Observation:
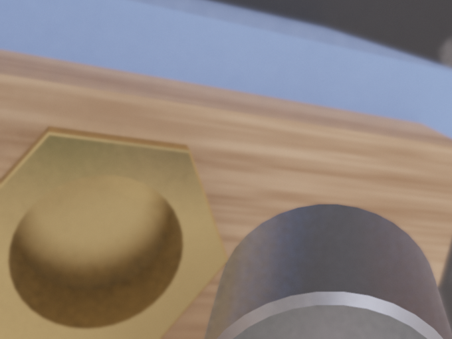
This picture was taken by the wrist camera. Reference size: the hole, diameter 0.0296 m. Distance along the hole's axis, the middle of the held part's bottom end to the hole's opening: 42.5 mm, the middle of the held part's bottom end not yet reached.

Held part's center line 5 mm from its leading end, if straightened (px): (343, 325)
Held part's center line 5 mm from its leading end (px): (328, 328)
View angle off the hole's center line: 26°
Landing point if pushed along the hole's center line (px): (243, 190)

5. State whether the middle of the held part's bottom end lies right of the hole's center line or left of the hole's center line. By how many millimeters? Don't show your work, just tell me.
27.8 mm right
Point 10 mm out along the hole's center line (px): (103, 280)
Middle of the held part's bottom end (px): (327, 304)
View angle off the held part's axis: 34°
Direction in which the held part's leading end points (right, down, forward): [0.00, -0.28, 0.96]

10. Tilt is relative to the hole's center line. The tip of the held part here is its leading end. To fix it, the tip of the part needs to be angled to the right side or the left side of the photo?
It needs to be angled to the left side.

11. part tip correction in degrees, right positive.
-22
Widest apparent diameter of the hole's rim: 177 px
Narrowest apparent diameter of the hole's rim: 149 px
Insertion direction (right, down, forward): [-0.37, -0.22, 0.90]
